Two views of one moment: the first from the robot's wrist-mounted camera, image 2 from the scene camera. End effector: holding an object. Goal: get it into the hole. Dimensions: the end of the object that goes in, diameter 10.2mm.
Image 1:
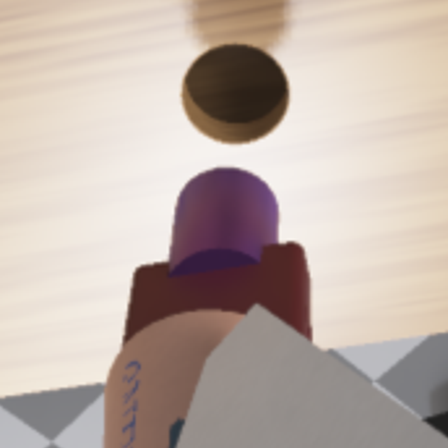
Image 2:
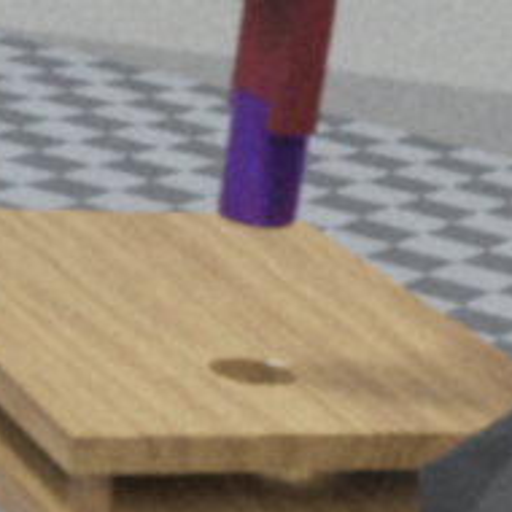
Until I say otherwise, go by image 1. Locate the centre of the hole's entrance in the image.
(235, 95)
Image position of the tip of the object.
(227, 210)
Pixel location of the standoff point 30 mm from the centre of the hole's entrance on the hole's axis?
(225, 240)
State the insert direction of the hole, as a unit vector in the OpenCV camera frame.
[0.07, -0.61, 0.79]
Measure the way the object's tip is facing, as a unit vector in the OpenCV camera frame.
[0.07, -0.61, 0.79]
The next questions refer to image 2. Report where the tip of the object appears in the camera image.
(255, 218)
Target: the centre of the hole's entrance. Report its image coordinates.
(252, 371)
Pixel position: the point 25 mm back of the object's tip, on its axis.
(287, 17)
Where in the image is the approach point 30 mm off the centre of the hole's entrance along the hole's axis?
(289, 140)
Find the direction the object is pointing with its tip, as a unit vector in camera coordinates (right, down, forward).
[-0.11, 0.89, 0.44]
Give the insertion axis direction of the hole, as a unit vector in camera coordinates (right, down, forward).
[-0.11, 0.89, 0.44]
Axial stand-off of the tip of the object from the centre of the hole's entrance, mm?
19.9 mm
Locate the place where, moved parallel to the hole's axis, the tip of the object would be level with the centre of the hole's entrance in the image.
(232, 369)
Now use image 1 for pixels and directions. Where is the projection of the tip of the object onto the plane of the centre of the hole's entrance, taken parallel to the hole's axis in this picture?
(233, 118)
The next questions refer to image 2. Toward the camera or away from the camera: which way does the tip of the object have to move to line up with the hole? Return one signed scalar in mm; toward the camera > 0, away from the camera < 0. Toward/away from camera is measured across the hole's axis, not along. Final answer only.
-0.6
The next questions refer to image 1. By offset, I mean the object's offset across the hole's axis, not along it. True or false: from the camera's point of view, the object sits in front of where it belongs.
False
